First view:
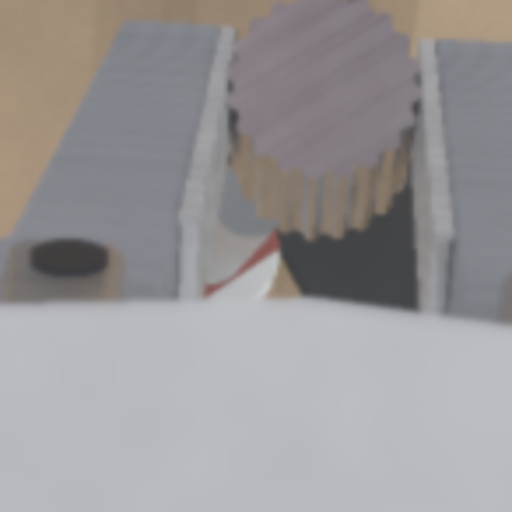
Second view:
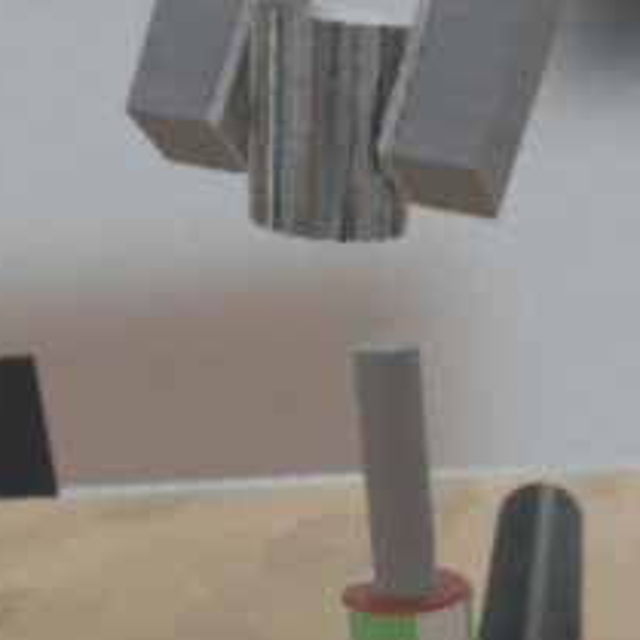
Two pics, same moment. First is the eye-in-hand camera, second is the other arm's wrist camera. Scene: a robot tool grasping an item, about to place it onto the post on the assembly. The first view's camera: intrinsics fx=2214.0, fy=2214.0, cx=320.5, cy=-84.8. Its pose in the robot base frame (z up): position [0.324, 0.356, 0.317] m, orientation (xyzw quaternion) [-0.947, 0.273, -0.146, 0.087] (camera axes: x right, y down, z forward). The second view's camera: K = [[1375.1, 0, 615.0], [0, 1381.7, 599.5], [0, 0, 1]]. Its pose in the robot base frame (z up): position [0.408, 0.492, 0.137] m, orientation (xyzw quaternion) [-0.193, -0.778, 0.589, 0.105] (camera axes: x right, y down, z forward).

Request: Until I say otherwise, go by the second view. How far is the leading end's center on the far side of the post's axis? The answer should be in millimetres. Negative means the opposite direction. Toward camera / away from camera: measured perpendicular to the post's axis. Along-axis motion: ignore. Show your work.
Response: The second view: leading end at x=328, y=223, post at x=385, y=346
The first view: leading end at x=320, y=152, post at x=250, y=199
Let g be the gap along the axis, d the offset away from the second view's camera, and s the offset to the right in the second view
s ≈ -4.4 mm
In the second view it looks 11.8 mm out along the axis: 0.98 g + 0.18 d = 11.8
In the first view it looks 2.2 mm across the axis (right is positive): 0.84 d - 0.54 s = 2.2
Solving: g = 12.1 mm, d = -0.2 mm
Answer: -0.2

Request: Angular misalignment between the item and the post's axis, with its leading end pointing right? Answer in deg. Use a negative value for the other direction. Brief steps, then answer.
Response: Leading end at x=328, y=223
10 mm back along its center line: x=332, y=115
If it were straight, that would be at x=317, y=113
The difference has a component of 14.5 px right
At about 10.87 px/mm, that's 14.5 / 10.87 = 1.3 mm
Its back end leans asin(1.3 / 10) = 7° that way, so its leading end points left
Answer: -7

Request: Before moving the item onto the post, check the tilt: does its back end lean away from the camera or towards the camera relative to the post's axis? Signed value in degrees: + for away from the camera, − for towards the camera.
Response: -7
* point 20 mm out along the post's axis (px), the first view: x=288, y=151
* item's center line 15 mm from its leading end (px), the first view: x=323, y=98
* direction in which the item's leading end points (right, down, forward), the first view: [-0.02, 0.38, 0.92]
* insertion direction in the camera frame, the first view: [-0.18, 0.31, 0.93]
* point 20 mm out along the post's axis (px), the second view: x=367, y=135
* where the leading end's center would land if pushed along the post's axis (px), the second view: x=340, y=349
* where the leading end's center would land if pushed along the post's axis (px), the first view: x=295, y=181

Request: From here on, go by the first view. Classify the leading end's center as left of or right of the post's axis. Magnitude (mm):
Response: right, 4.1 mm

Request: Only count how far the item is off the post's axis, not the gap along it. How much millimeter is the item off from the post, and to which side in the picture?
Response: 4.1 mm to the right
